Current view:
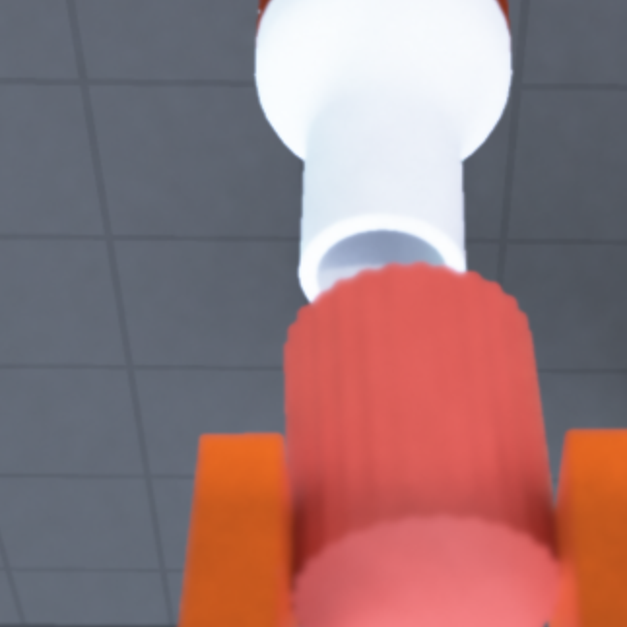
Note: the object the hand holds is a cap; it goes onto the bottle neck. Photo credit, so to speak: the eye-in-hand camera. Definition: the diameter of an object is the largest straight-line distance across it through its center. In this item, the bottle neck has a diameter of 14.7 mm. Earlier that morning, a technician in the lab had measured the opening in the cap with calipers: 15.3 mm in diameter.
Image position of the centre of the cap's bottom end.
(407, 350)

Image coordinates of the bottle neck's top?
(382, 277)

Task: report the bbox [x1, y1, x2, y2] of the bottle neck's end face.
[300, 217, 464, 332]

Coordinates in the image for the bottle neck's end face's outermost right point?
(465, 276)

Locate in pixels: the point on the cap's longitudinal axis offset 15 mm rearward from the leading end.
(419, 500)

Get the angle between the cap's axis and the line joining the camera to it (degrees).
48

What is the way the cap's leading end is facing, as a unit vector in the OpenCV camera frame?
[-0.05, -0.80, 0.59]

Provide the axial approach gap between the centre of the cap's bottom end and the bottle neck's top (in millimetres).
16.9

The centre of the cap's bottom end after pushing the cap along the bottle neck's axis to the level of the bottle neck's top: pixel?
(406, 199)

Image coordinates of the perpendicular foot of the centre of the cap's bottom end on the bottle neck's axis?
(381, 424)

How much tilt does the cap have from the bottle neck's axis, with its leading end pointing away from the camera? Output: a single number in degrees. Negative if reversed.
1

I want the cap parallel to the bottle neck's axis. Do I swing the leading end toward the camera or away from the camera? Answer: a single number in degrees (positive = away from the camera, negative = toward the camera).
-1

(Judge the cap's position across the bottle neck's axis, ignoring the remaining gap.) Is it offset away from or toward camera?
Toward

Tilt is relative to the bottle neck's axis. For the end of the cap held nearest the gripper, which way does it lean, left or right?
right

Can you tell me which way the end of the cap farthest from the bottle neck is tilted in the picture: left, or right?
Right
